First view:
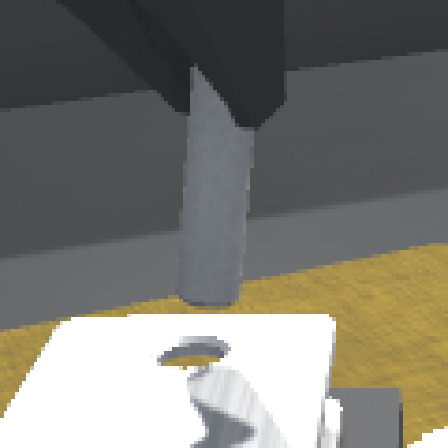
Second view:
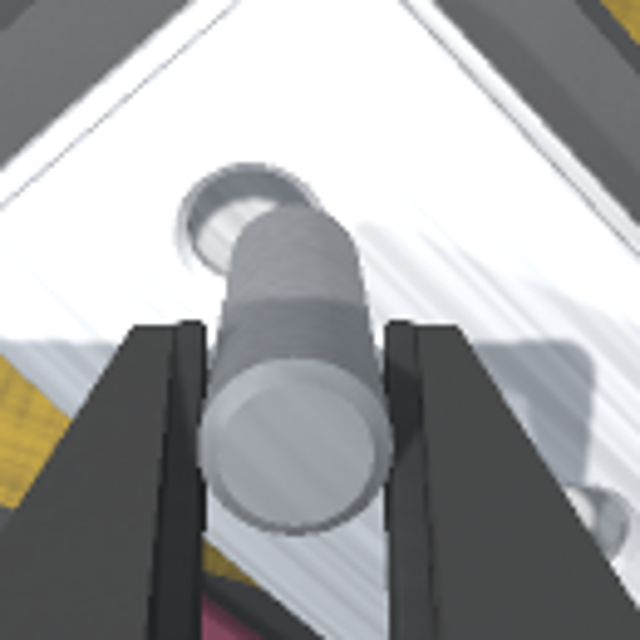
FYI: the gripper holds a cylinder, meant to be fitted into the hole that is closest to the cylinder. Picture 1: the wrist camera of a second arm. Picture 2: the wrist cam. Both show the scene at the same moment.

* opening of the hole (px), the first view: (190, 351)
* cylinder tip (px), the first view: (207, 302)
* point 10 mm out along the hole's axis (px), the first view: (185, 296)
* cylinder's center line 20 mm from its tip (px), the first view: (216, 184)
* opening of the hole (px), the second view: (251, 233)
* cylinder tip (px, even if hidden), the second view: (294, 264)
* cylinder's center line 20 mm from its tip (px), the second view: (295, 330)
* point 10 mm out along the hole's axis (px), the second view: (248, 282)
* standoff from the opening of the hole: 9.6 mm
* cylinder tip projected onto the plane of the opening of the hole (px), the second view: (294, 218)
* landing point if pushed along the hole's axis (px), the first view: (211, 354)
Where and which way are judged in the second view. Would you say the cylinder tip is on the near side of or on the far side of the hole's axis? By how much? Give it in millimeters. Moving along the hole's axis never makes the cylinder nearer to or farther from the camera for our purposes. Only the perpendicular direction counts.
1.6 mm to the near side
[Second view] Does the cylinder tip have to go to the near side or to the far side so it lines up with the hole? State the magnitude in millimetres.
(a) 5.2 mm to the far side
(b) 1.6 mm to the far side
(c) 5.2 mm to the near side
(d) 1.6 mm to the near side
b
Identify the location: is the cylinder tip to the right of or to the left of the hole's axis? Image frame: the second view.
right
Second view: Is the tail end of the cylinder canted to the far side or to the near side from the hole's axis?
near side
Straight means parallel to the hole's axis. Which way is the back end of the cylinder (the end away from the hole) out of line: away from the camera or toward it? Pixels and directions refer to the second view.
Toward it
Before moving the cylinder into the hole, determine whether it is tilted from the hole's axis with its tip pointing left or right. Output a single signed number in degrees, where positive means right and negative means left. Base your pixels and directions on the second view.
0
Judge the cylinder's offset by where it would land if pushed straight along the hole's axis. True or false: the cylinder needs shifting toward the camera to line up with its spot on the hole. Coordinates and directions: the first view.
False
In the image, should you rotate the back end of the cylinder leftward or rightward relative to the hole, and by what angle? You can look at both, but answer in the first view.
Leftward, 9°
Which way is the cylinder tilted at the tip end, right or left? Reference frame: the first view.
Left
